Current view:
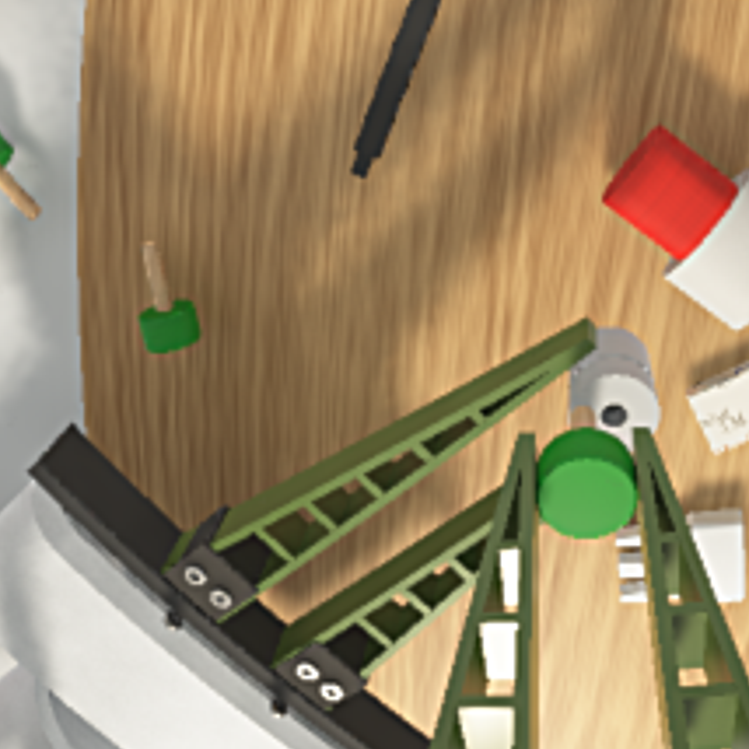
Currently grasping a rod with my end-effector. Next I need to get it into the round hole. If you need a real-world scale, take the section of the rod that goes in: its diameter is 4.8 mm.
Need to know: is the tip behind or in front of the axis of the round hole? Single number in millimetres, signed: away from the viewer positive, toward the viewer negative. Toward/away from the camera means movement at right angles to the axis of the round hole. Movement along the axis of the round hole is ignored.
-0.6
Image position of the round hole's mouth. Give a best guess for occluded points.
(614,415)
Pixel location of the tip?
(583,415)
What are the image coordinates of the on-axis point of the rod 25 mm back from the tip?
(586,489)
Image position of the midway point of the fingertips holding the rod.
(584,454)
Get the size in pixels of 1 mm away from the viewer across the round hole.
4.7
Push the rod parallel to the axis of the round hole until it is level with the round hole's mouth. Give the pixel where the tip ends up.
(583,415)
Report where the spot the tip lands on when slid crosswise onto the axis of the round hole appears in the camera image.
(614,416)
